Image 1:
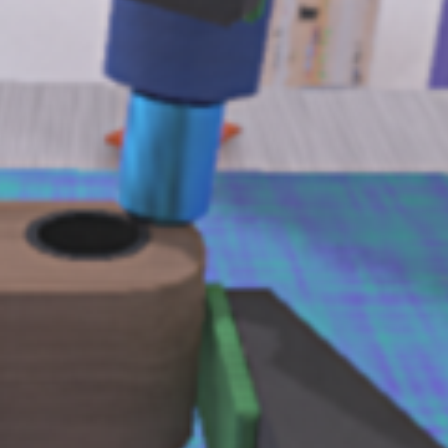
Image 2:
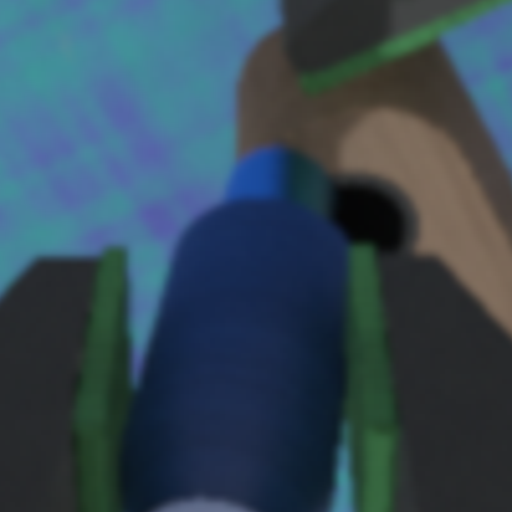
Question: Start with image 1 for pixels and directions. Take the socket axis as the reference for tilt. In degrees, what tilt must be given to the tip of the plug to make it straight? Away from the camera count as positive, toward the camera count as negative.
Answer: +5°
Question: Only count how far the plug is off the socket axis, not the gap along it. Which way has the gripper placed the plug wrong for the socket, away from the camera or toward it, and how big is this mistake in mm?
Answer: Away from the camera, 3.5 mm.
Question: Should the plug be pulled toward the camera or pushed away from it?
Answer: pulled
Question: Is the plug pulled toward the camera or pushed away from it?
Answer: pushed
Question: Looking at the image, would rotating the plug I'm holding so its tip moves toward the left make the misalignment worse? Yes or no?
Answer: Yes
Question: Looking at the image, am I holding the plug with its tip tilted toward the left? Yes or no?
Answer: Yes
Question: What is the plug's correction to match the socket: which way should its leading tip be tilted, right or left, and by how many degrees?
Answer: Right, 5 degrees
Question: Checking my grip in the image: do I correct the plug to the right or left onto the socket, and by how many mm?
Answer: Left, 7.2 mm
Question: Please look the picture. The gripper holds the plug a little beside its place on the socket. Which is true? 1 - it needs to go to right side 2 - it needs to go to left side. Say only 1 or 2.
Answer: 2
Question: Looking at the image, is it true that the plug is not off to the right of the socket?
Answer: No
